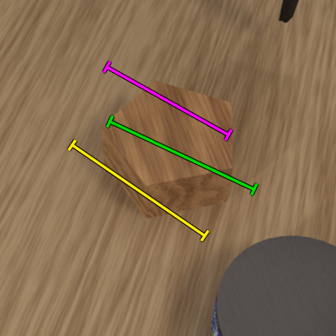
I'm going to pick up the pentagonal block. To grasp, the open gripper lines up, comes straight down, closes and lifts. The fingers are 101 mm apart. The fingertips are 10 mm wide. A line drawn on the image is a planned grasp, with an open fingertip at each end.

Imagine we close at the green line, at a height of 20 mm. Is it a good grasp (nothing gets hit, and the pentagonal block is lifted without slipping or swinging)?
Yes.
